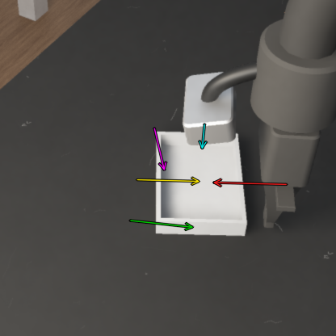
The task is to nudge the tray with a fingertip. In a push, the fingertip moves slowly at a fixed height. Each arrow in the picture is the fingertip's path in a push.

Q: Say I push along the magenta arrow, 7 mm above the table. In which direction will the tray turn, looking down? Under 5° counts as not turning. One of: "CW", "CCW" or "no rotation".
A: CCW
